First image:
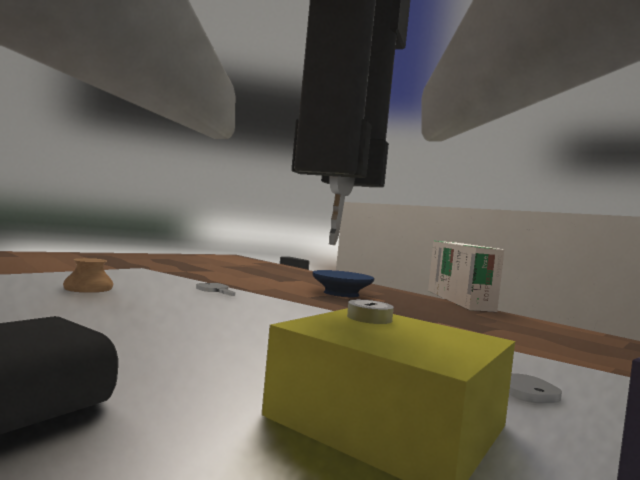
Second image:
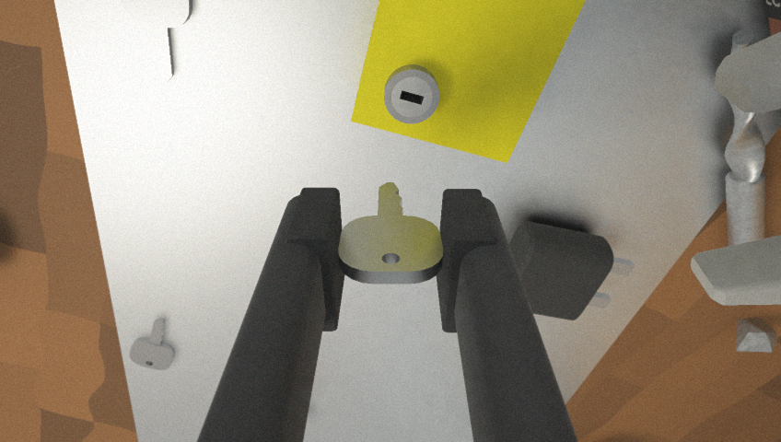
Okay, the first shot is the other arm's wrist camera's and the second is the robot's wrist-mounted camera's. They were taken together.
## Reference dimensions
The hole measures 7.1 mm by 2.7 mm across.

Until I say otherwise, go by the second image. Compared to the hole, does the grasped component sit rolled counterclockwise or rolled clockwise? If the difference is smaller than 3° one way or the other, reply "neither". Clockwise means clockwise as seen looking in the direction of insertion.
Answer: counterclockwise
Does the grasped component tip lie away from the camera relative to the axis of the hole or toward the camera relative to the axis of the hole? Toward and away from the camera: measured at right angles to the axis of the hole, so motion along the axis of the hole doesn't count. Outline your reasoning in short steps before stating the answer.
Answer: The second image: tip at (390, 186), hole at (411, 97)
The first image: tip at (332, 244), hole at (371, 304)
Let g be the gap along the axis, d the offset away from the second image's camera, and s the offset to the right in the second image
s ≈ -7.2 mm
In the second image it looks 24.3 mm out along the axis: 0.32 g + 0.94 d + 0.08 s = 24.3
In the first image it looks 21.7 mm out along the axis: 0.98 g + 0.03 d - 0.17 s = 21.7
Solving: g = 20.3 mm, d = 19.6 mm
So: away
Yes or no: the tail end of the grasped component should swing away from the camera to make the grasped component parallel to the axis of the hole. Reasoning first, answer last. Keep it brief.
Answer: If it were straight, the grasped component would be seen about 30° from end-on
It's seen about 26° from end-on
Its tail end leans 30 - 26 = 4° toward the camera, so its tip points away from the camera
So: yes
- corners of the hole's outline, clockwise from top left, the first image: (363, 304), (372, 302), (378, 304), (369, 306)
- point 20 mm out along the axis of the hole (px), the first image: (376, 251)
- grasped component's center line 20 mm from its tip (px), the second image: (390, 220)
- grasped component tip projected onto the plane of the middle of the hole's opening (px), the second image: (390, 155)
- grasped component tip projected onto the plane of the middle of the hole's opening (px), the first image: (327, 294)
